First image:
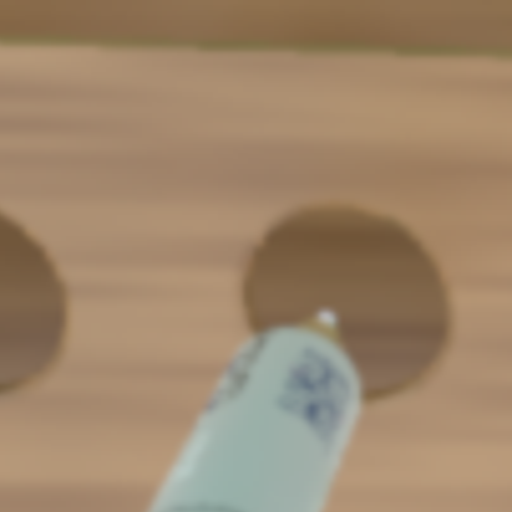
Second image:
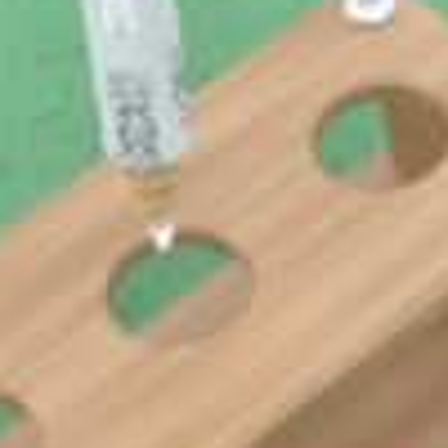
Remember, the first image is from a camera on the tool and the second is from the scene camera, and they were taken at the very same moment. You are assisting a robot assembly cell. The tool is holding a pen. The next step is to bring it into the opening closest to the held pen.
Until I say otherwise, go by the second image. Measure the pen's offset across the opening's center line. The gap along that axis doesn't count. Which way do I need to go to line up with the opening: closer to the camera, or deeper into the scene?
Closer to the camera.
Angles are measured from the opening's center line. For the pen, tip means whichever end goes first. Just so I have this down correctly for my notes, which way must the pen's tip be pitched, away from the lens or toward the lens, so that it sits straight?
Away
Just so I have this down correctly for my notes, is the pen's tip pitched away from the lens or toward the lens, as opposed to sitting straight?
Toward
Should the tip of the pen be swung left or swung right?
It should be swung right.
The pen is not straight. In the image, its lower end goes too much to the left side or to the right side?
left
